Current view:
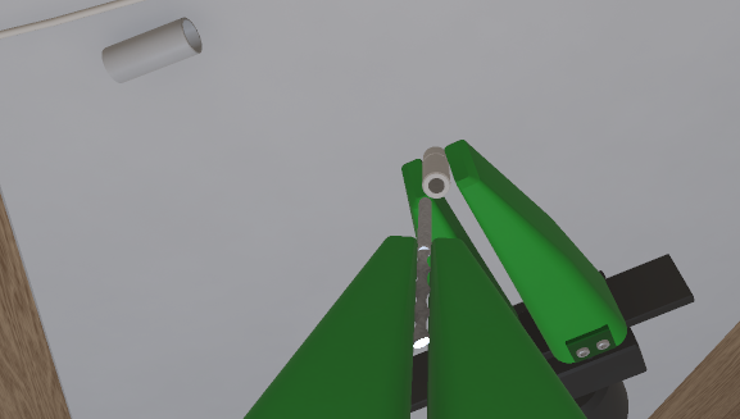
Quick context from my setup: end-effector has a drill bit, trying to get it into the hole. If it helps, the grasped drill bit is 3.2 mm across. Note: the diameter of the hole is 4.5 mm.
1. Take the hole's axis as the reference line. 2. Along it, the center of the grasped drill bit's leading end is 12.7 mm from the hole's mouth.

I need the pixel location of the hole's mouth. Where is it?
[436, 185]
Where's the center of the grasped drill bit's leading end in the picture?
[425, 202]
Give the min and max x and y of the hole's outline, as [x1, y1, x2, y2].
[428, 178, 444, 193]
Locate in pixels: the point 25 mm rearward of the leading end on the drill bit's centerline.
[424, 248]
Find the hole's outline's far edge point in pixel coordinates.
[436, 193]
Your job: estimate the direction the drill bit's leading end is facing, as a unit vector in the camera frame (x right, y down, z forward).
[0.02, -0.27, 0.96]
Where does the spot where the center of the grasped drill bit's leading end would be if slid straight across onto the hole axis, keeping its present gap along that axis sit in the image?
[436, 203]
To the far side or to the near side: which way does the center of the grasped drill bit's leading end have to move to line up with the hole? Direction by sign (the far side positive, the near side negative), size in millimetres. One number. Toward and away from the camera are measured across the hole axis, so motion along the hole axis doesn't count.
0.3
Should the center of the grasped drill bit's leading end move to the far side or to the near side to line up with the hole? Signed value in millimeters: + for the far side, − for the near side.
0.3
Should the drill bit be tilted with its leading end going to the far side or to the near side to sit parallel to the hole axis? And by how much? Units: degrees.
1° to the far side
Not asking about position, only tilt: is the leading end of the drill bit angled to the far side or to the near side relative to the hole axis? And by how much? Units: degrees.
1° to the near side
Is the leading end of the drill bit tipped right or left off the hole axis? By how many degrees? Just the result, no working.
0°
